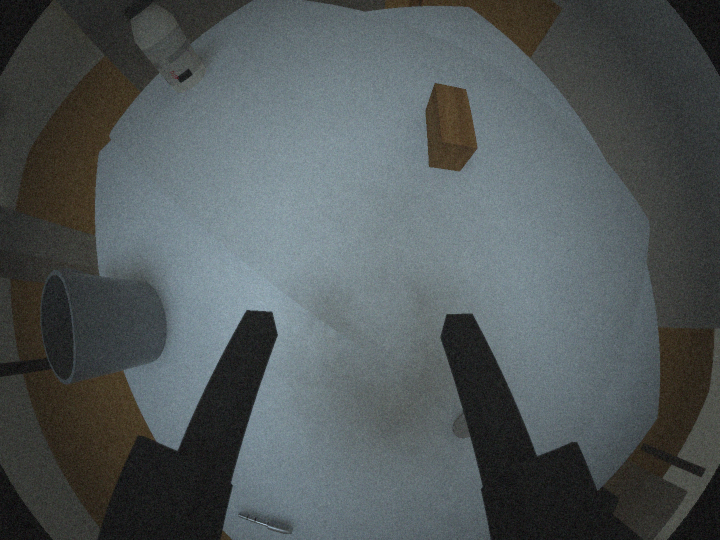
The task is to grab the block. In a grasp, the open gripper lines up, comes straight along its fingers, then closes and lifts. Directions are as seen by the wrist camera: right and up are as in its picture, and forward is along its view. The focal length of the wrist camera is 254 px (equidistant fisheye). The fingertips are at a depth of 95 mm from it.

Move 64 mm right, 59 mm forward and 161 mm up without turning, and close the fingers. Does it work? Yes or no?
Yes

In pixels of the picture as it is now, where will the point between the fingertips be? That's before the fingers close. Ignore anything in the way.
(442, 88)

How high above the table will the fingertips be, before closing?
29 mm

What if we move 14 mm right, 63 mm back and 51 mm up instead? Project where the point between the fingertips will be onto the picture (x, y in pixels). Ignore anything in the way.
(445, 79)

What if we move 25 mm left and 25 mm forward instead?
(306, 311)

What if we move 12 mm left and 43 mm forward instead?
(337, 307)

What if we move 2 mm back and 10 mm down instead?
(359, 349)
